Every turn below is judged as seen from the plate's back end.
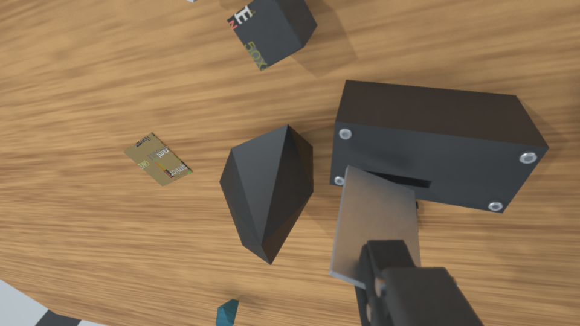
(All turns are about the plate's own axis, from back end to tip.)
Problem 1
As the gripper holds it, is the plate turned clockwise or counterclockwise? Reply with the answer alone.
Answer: Clockwise

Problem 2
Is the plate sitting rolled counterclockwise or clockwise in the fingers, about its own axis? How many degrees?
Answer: Clockwise, 17°
